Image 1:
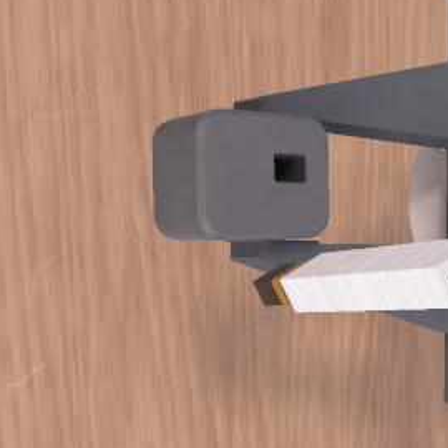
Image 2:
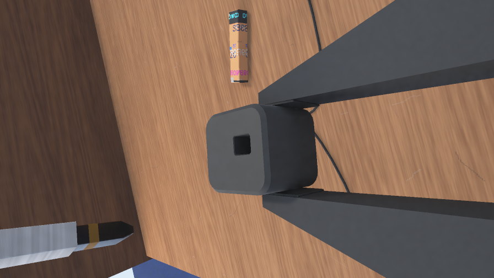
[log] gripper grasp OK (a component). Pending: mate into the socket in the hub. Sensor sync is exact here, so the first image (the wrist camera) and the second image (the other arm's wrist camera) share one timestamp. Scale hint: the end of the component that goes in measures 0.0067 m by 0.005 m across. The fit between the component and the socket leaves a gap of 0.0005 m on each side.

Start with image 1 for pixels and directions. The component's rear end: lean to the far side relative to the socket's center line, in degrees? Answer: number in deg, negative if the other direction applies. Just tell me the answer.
2
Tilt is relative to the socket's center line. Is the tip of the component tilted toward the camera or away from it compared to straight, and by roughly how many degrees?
Toward the camera, 2°
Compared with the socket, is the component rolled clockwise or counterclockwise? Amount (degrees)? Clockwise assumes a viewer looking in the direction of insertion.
counterclockwise, 26°
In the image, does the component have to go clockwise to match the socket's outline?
Yes.
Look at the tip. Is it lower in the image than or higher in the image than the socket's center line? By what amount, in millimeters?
lower, 23 mm
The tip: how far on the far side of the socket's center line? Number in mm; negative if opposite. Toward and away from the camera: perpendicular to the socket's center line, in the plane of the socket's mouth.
-22
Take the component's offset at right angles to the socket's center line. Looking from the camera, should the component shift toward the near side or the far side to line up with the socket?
Far side
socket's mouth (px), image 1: (290, 168)
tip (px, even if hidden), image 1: (262, 285)
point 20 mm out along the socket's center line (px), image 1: (340, 162)
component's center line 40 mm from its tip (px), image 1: (399, 276)
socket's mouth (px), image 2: (241, 144)
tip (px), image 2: (131, 230)
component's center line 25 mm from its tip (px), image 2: (26, 245)
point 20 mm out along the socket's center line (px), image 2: (184, 146)
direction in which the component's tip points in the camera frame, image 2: [0.73, 0.07, 0.68]
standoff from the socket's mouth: 27 mm
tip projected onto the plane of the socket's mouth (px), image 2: (207, 214)
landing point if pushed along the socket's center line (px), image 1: (198, 280)
